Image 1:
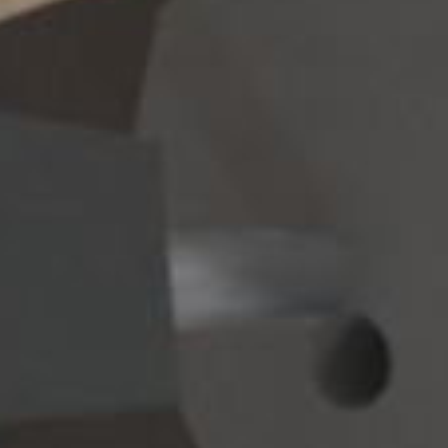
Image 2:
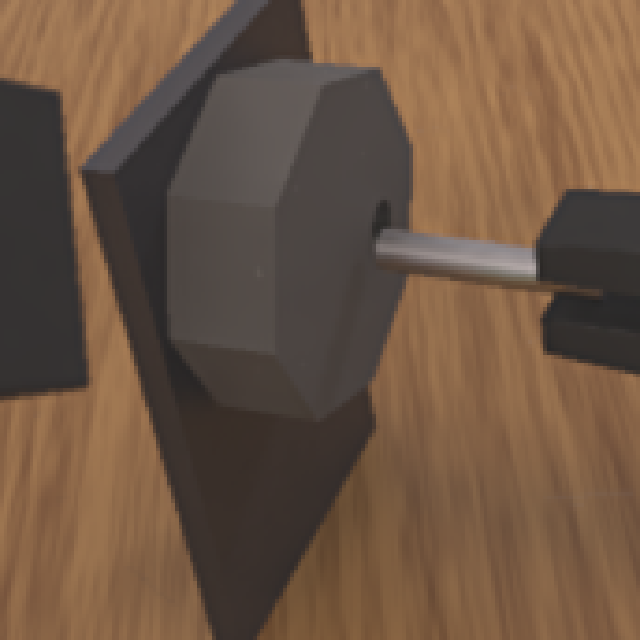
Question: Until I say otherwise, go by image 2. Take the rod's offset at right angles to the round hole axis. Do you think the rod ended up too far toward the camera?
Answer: Yes
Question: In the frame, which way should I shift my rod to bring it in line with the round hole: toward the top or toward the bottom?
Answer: top
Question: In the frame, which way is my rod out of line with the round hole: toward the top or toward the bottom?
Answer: bottom
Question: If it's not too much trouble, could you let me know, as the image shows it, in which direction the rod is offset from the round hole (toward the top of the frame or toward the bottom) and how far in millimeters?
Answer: Toward the bottom of the frame, 4.8 mm
